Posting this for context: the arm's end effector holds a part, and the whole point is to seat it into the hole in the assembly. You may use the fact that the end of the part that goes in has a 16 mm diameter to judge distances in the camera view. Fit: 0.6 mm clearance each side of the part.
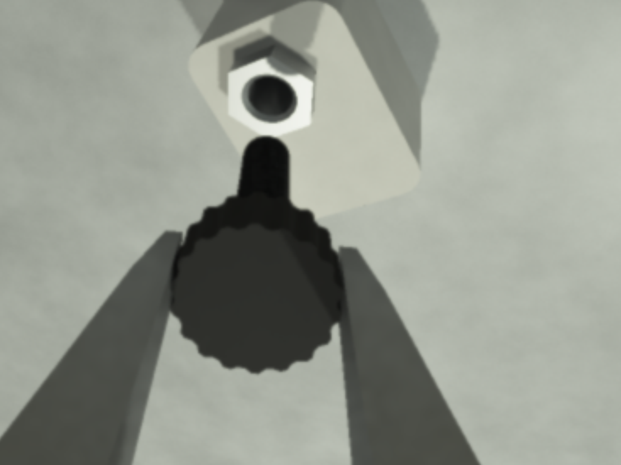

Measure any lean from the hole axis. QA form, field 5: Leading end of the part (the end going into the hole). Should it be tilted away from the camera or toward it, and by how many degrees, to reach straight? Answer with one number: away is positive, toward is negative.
-15°
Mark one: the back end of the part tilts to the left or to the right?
right
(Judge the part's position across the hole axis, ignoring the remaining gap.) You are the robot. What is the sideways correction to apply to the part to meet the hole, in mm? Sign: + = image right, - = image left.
-6 mm
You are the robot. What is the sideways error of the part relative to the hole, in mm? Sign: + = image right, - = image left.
+6 mm
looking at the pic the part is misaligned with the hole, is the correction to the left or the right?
to the left
